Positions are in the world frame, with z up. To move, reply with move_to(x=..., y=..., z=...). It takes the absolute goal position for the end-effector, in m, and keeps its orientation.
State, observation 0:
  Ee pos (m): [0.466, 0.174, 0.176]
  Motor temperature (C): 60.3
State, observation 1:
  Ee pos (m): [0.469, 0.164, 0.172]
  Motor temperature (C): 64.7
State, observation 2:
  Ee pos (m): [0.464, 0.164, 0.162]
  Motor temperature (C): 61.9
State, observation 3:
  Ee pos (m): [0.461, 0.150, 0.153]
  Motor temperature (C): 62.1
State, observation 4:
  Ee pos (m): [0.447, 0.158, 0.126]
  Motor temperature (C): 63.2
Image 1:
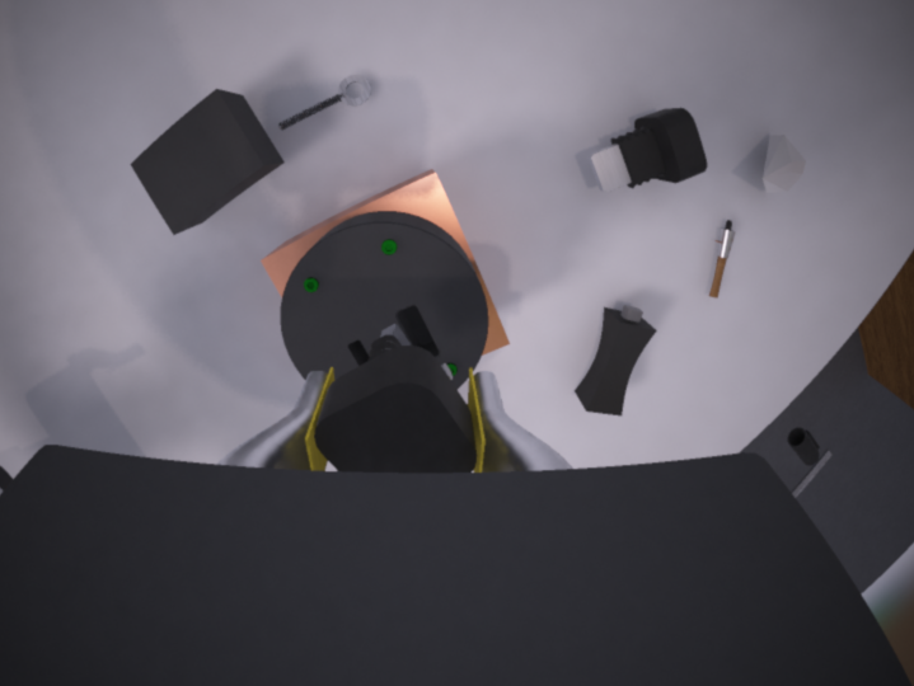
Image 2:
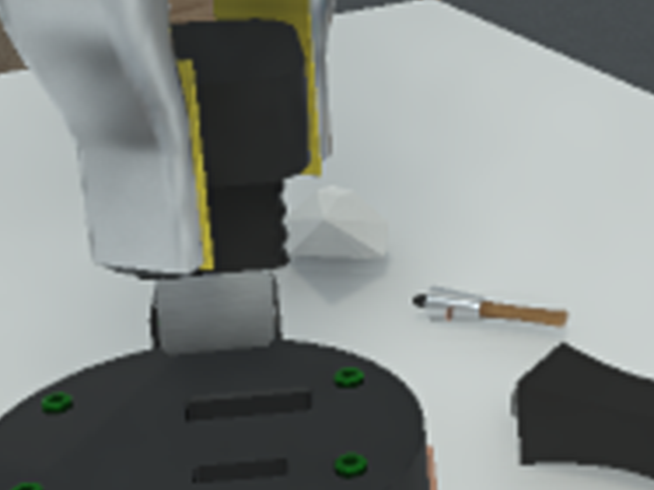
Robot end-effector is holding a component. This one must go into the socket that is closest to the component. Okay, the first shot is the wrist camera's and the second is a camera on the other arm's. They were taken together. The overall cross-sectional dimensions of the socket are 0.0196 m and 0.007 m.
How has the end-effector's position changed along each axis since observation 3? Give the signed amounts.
[-0.014, 0.008, -0.027]
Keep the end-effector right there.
move_to(x=0.447, y=0.158, z=0.126)
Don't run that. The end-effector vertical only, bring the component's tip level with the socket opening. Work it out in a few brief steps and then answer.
Now at [0.447, 0.158, 0.126]
Move by [0.000, 0.000, -0.012]
x: 0.447 + 0.000 = 0.447
y: 0.158 + 0.000 = 0.158
z: 0.126 - 0.012 = 0.114
Final answer: move_to(x=0.447, y=0.158, z=0.114)
